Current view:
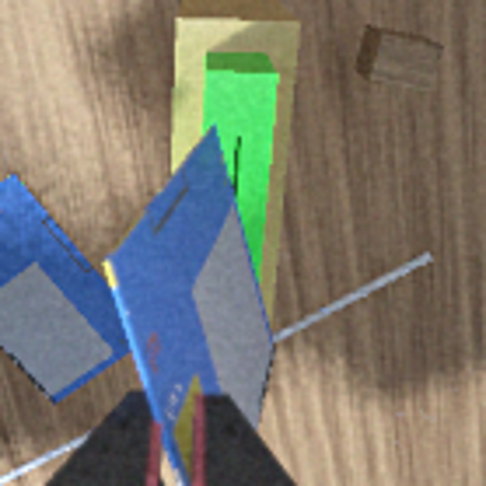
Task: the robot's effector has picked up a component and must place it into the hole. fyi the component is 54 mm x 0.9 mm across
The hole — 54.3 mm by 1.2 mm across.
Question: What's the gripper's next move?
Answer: Tilt the component's tail end 10 deg right, pivoting on its tip. Turn it 19 deg clockwise, as seen from its tail end. Move the component 3 mm left and 7 mm farther from the camera. Then push it straight in.

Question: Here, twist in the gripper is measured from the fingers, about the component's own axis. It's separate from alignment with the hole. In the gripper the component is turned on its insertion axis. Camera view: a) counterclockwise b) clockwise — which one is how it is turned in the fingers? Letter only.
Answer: a

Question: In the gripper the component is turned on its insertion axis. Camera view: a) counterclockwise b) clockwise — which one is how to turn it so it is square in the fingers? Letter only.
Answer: b
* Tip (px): (245, 242)
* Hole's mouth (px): (230, 246)
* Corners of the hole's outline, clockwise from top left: (235, 140), (240, 140), (226, 341), (221, 340)
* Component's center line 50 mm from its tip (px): (209, 335)
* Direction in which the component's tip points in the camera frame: [0.23, -0.43, 0.87]
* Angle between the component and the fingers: 10 deg
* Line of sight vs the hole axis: 19 deg
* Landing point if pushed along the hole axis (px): (241, 215)
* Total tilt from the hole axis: 10 deg
